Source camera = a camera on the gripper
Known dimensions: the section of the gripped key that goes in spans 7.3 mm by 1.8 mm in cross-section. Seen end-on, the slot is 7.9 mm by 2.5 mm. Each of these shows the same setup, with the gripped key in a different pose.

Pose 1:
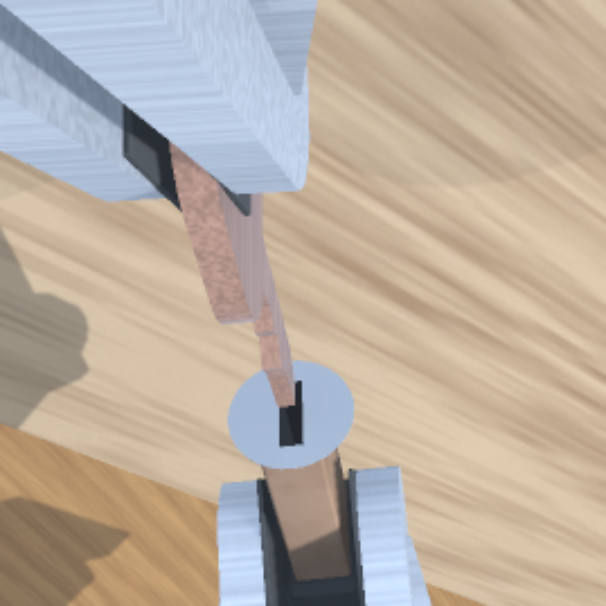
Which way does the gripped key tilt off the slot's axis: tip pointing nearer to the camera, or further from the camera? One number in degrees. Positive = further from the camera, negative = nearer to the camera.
0
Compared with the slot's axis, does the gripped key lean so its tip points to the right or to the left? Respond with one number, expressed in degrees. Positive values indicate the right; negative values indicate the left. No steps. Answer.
0
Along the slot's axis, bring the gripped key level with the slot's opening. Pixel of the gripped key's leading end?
(291, 415)

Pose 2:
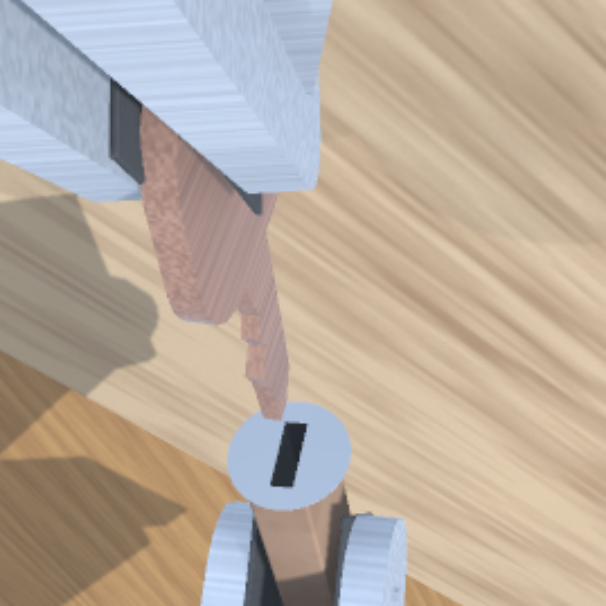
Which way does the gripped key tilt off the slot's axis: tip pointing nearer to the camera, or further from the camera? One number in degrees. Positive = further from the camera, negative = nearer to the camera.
-2
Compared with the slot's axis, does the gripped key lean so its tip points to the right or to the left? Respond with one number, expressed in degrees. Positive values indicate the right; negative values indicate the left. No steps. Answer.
-3
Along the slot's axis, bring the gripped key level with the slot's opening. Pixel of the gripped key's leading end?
(287, 455)

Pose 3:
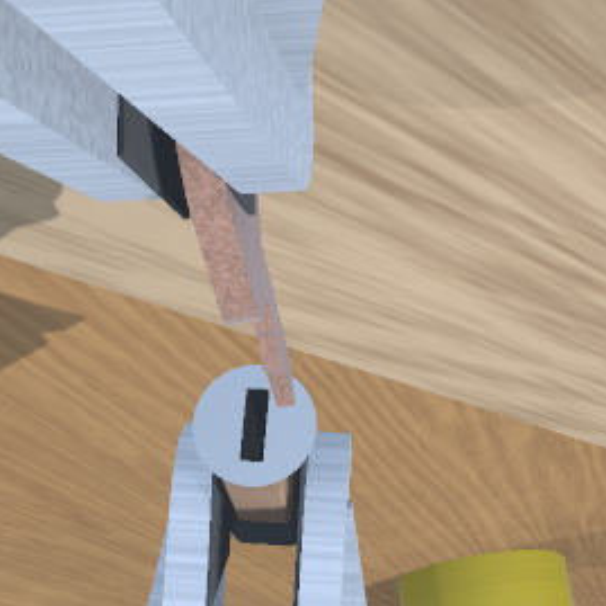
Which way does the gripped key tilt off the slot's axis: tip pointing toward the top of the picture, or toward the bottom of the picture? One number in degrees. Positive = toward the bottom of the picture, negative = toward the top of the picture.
19
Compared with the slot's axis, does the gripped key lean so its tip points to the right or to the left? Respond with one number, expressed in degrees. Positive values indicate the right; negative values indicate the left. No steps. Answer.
6
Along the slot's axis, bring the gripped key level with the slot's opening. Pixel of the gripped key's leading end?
(288, 415)

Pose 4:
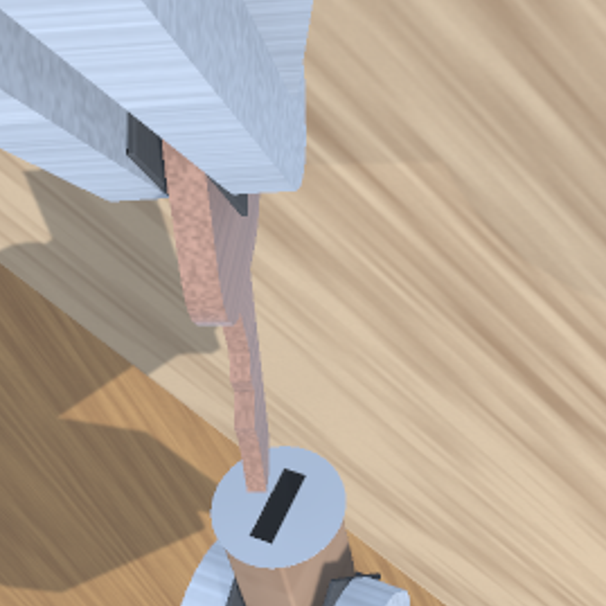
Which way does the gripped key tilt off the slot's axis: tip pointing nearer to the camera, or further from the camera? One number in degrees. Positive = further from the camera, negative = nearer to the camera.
-15
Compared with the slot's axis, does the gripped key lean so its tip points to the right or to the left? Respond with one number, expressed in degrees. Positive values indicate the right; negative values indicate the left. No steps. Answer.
-8
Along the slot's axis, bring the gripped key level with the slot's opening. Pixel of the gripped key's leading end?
(264, 504)

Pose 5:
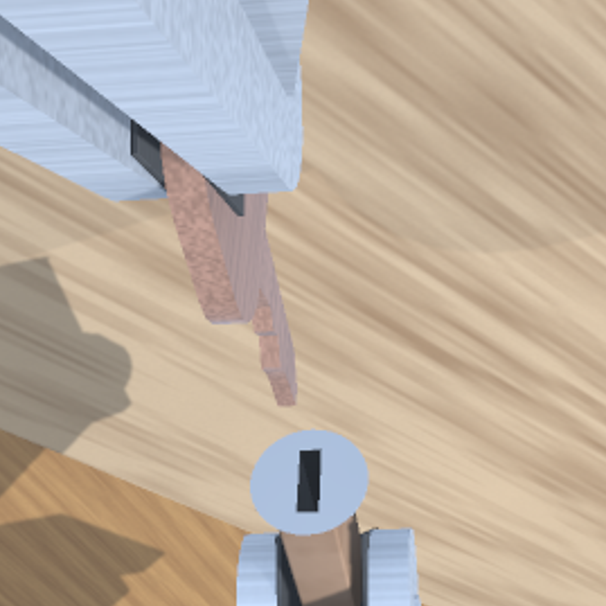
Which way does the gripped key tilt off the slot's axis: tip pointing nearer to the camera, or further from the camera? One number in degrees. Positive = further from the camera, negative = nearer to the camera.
0
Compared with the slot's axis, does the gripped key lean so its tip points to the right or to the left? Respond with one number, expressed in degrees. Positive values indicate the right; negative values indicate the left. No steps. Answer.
0
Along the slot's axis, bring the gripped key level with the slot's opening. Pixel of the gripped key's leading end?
(309, 480)

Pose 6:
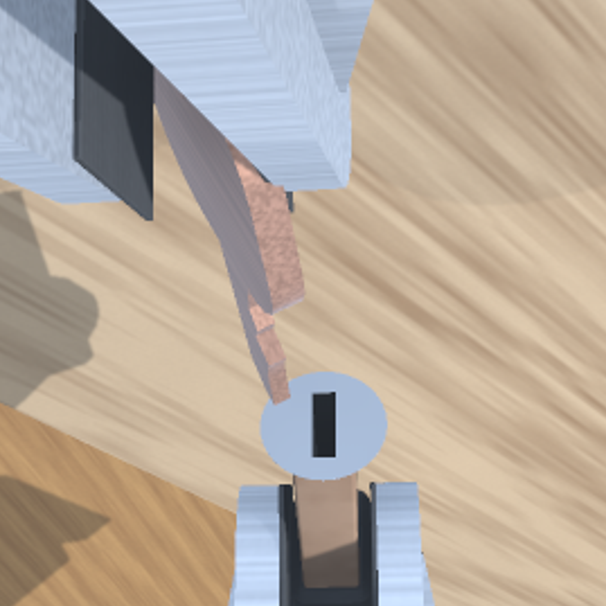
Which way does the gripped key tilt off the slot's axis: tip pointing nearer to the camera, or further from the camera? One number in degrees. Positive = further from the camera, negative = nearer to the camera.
0
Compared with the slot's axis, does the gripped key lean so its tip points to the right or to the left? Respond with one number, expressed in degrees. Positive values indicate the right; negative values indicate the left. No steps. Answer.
5
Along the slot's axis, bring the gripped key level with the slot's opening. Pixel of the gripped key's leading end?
(280, 418)

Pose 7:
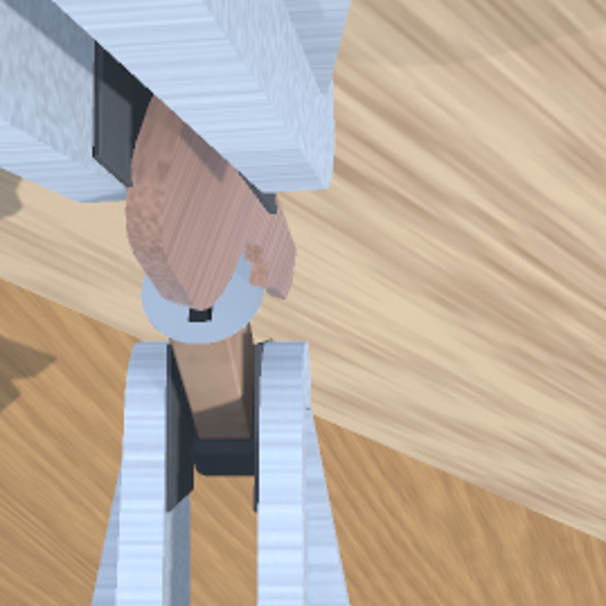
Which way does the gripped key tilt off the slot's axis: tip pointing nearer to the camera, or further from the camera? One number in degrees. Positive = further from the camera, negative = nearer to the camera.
10
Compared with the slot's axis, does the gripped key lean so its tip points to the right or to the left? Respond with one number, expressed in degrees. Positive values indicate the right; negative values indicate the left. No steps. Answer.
6
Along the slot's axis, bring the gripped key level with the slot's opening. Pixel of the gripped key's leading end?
(281, 290)

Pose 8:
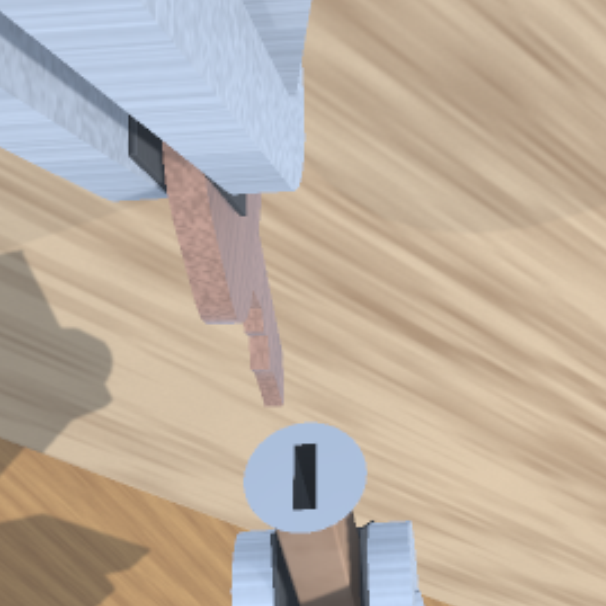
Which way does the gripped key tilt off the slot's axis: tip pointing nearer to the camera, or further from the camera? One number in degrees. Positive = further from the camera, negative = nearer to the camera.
-1
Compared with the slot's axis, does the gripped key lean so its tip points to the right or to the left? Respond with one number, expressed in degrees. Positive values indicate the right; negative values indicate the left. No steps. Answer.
-2
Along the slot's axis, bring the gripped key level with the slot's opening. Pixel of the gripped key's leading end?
(290, 453)
